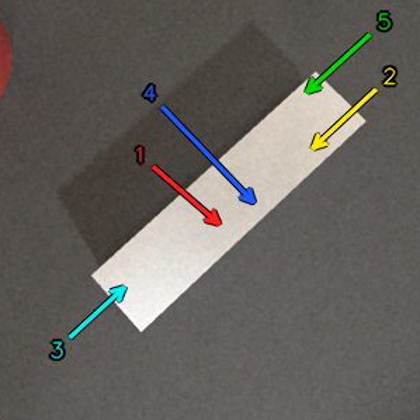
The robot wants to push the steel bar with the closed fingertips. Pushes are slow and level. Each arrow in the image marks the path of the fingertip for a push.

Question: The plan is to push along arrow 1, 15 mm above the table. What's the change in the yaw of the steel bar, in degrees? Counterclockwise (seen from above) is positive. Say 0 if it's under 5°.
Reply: 26
